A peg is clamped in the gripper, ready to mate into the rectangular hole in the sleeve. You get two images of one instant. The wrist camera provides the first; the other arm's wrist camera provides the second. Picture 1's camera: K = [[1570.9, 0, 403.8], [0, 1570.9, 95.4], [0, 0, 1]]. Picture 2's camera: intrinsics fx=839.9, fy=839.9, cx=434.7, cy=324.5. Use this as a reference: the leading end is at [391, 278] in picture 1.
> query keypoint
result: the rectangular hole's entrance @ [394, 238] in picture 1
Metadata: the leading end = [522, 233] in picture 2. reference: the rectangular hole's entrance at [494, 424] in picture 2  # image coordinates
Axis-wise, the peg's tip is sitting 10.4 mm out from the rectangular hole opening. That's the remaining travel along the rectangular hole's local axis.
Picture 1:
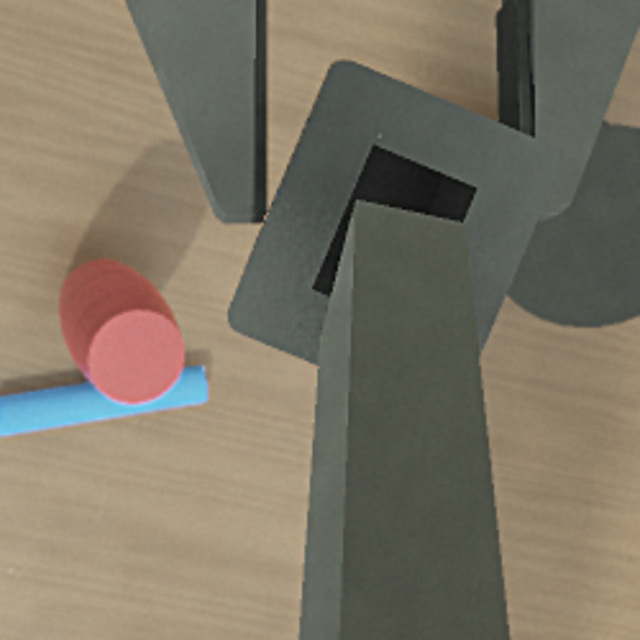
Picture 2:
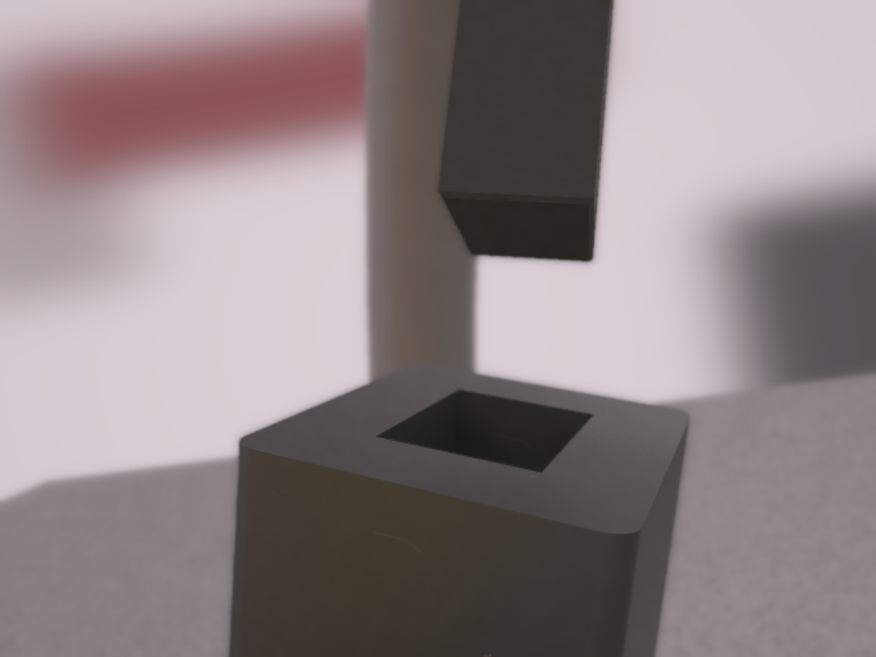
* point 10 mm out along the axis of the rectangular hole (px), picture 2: [513, 241]
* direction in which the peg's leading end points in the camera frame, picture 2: [-0.11, 0.98, -0.18]
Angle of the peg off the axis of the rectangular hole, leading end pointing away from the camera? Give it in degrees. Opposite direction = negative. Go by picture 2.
-20
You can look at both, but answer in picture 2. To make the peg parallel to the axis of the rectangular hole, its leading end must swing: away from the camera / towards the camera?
away
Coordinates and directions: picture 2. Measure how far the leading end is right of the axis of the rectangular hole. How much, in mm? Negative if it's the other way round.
0
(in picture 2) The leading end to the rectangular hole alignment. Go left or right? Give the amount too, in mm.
0 mm
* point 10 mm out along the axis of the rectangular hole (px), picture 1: [400, 255]
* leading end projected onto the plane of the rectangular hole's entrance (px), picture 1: [386, 259]
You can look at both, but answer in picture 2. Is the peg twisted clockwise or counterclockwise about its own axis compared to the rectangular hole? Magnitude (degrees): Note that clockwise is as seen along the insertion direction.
counterclockwise, 10°
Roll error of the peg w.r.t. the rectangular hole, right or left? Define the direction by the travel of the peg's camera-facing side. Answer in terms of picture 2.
right
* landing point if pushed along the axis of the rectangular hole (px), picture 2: [503, 417]
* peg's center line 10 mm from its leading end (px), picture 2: [539, 63]
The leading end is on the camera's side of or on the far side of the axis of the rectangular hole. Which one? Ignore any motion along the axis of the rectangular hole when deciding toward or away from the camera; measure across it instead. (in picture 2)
far side
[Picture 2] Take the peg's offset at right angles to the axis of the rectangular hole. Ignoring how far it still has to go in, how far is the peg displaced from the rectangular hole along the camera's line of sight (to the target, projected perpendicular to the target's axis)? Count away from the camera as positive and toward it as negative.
+2 mm
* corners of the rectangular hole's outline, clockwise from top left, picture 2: [375, 436], [459, 389], [594, 414], [541, 472]
